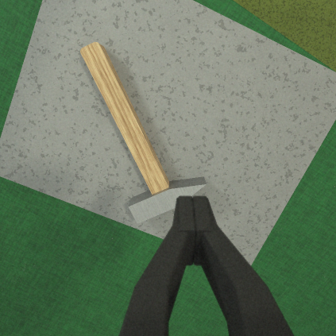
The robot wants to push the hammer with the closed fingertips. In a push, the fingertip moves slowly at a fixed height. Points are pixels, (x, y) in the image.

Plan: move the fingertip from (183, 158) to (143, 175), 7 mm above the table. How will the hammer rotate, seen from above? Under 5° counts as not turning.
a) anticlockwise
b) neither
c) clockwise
a
